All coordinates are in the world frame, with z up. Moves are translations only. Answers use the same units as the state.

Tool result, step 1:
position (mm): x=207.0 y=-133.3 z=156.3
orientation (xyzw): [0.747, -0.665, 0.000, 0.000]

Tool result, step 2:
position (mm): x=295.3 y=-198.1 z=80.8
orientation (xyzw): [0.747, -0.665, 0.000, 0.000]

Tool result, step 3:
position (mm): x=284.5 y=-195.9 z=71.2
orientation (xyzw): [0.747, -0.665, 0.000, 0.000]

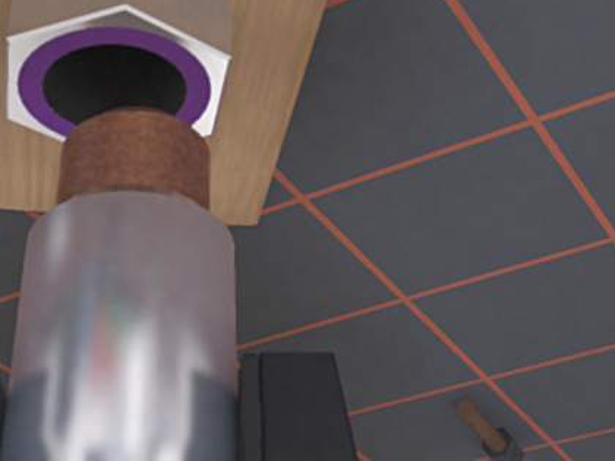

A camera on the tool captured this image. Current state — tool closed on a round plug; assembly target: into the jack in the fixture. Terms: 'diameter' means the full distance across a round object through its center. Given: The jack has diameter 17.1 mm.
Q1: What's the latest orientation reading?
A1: [0.747, -0.665, 0.000, 0.000]
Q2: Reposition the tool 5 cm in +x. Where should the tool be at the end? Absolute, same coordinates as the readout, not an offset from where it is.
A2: x=334.5 y=-195.9 z=71.2
